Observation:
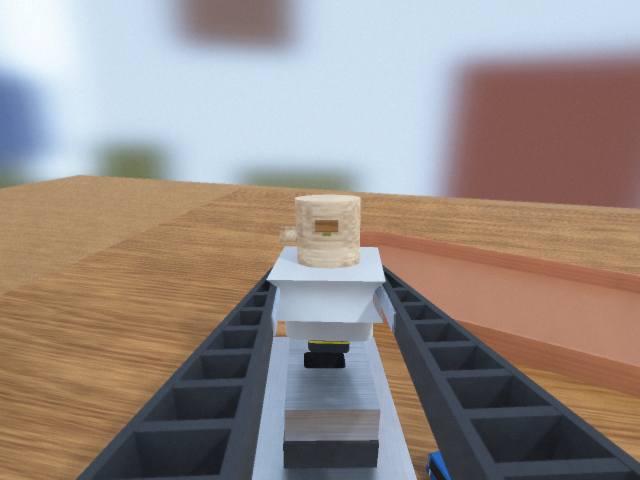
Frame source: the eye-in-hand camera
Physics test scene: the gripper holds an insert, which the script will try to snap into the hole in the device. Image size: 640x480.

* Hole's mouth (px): (324, 359)
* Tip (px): (329, 345)
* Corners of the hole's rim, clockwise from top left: (303, 352), (343, 352), (346, 368), (303, 368)
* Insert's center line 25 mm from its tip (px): (328, 289)
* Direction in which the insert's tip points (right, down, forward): [0.02, 0.96, 0.29]
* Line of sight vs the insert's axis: 56.8°
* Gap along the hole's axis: 6.7 mm
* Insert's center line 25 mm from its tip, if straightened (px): (331, 290)
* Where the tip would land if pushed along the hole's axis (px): (328, 359)

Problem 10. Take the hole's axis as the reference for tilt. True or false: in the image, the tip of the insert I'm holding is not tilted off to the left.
True

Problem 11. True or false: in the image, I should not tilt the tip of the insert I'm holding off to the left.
False

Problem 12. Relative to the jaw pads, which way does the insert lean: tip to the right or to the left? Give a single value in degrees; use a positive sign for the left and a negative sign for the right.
0.0

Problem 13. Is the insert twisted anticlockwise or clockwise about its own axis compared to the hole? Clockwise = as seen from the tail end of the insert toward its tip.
Clockwise

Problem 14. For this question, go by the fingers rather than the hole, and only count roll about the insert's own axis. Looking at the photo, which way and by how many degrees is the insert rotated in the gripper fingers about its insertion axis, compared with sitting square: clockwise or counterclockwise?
clockwise, 6.3°

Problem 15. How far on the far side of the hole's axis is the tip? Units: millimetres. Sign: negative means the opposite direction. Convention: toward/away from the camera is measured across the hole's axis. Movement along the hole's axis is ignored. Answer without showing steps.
0.5
